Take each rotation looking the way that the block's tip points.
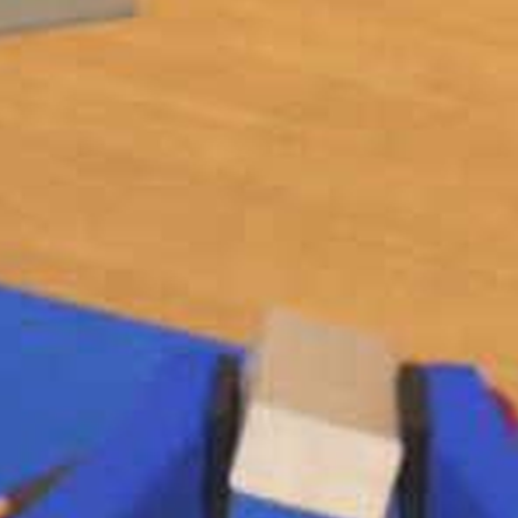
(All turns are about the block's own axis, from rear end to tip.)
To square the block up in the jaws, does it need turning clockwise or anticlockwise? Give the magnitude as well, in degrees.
13 degrees anticlockwise
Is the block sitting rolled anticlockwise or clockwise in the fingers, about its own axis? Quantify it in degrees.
13 degrees clockwise
